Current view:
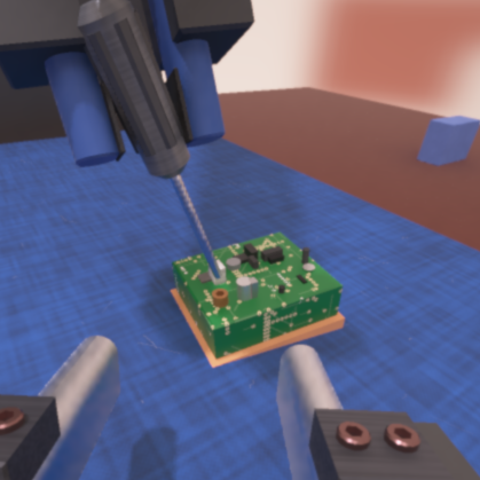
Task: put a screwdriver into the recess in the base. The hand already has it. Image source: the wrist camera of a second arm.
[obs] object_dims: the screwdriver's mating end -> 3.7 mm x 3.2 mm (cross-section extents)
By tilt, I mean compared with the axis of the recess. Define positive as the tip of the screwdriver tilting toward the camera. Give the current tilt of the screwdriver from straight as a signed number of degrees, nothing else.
-6
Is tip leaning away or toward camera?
away
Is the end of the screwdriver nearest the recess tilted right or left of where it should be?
right
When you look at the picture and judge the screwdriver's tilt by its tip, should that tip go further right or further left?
The tip should go further left.
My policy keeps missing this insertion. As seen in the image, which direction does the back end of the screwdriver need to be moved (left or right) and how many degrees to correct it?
Right, 15 degrees
